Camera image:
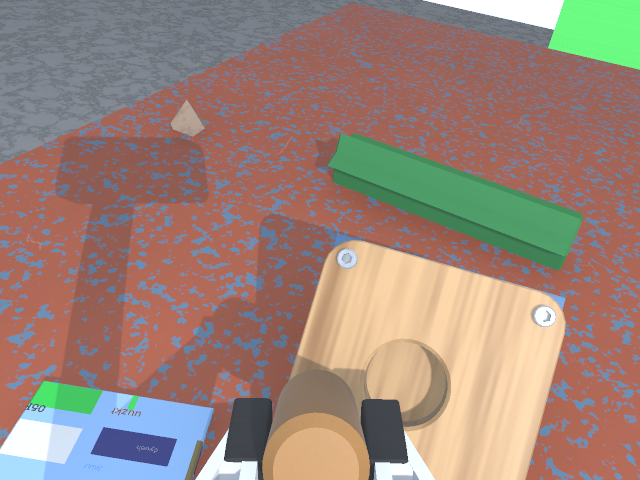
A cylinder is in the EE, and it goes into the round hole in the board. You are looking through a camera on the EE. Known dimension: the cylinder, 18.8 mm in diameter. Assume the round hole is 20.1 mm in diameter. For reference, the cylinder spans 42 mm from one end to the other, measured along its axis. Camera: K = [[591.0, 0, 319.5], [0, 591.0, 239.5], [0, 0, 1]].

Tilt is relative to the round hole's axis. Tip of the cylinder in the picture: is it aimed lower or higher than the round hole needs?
higher
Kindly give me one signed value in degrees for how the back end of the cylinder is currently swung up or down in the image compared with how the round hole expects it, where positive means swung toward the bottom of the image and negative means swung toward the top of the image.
+6°
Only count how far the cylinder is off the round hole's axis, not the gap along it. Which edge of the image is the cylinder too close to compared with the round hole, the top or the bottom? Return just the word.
bottom
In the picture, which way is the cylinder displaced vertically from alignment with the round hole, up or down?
Down
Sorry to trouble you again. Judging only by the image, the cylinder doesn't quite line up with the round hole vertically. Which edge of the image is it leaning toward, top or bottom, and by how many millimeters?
Bottom, 5.5 mm
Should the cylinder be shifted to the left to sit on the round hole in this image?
No
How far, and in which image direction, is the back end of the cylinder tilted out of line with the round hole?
9° to the right
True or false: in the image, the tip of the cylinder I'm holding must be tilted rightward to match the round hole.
True
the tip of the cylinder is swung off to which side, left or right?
left
